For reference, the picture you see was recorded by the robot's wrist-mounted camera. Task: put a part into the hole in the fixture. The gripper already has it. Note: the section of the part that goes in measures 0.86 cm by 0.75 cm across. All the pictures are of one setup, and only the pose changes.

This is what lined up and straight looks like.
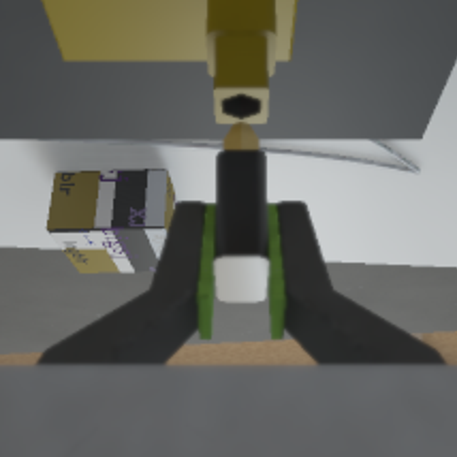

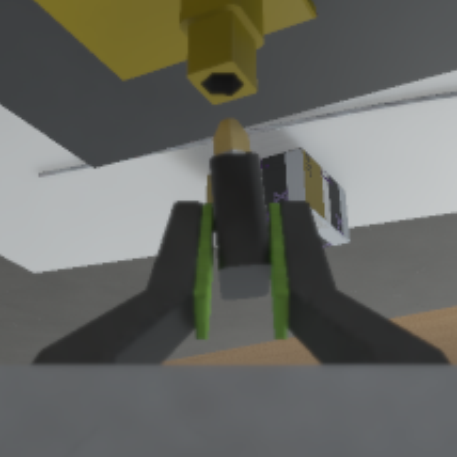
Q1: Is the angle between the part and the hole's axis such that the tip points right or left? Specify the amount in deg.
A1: left, 5°
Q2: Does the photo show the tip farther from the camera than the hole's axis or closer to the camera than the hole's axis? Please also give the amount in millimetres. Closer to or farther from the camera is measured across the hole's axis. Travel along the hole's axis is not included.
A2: closer, 2.9 mm

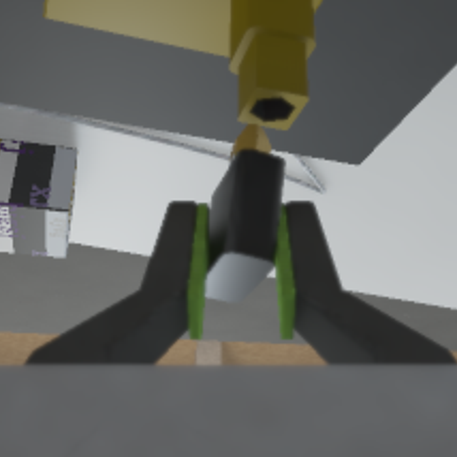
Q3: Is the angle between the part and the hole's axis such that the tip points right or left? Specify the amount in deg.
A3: right, 7°
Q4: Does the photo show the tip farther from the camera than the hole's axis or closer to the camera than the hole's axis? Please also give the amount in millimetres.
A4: farther, 4.7 mm

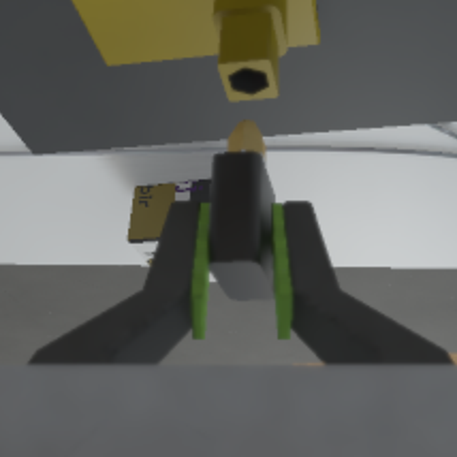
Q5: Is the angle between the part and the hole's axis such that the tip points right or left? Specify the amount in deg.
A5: left, 1°
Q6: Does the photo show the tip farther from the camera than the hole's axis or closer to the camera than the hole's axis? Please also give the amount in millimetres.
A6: closer, 0.6 mm

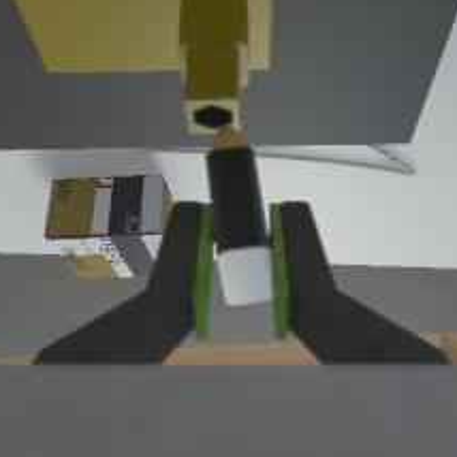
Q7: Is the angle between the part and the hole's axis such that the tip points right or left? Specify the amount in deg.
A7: left, 7°
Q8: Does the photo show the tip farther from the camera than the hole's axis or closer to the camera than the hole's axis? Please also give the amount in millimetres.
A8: closer, 0.6 mm

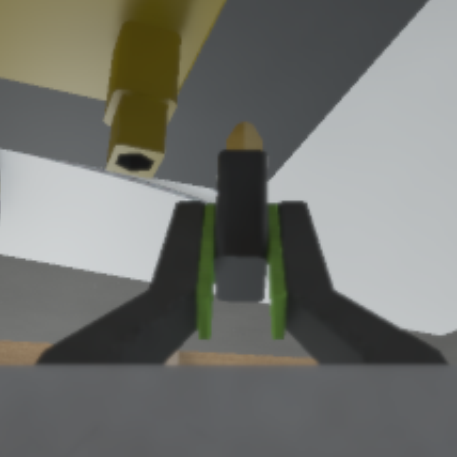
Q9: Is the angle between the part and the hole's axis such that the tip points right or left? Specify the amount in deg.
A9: right, 1°
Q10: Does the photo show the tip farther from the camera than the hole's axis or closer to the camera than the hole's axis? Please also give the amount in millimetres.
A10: closer, 20.4 mm
